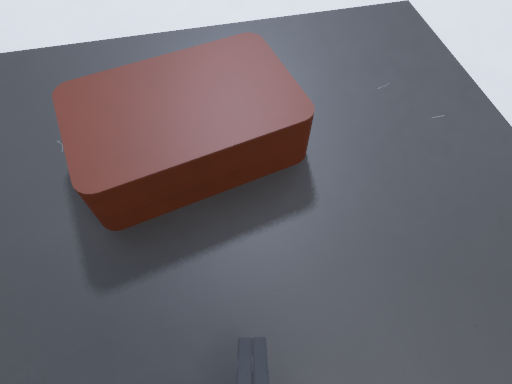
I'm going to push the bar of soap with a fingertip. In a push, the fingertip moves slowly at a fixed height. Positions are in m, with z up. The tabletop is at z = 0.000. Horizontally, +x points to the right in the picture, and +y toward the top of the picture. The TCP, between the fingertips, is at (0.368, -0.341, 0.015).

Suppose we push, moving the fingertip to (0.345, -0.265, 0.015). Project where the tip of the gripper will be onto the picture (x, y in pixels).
(194, 147)

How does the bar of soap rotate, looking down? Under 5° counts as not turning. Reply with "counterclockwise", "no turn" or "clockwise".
no turn
